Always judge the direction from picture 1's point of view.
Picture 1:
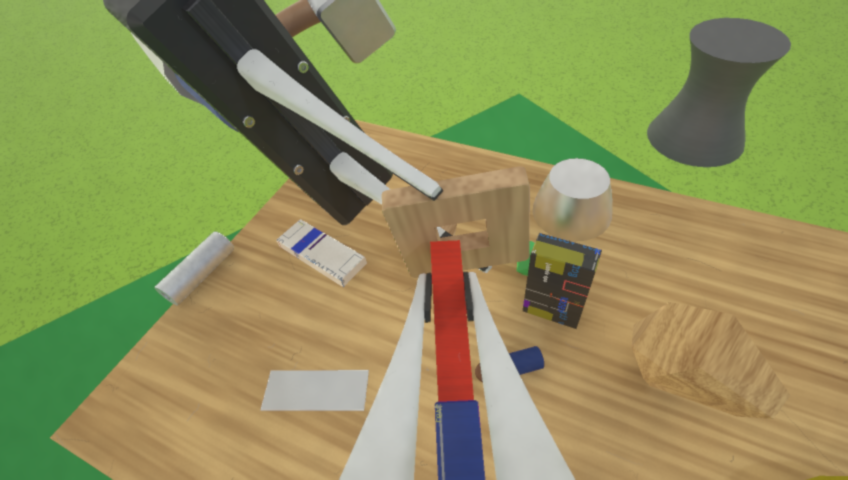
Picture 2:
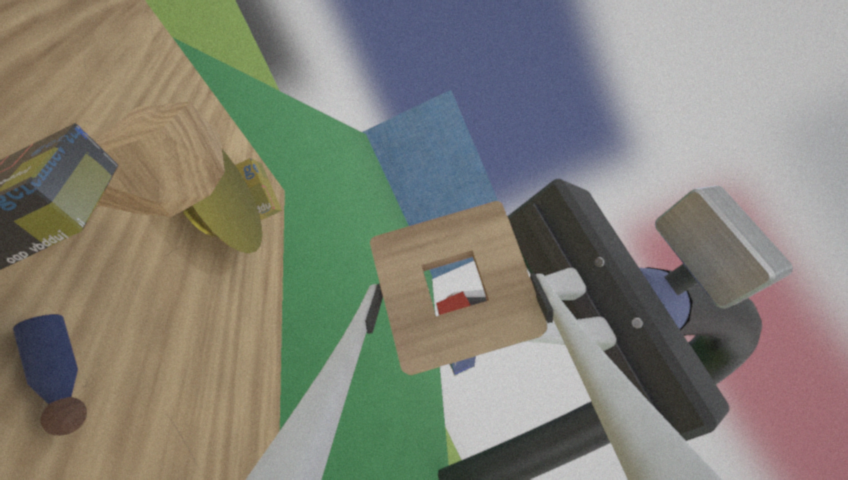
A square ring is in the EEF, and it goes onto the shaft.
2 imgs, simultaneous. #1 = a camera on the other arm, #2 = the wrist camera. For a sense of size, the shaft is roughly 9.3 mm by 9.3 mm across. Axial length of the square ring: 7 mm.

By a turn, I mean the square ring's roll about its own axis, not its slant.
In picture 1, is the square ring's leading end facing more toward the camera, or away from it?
Toward
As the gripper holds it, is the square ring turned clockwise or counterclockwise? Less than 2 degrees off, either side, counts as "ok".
Clockwise
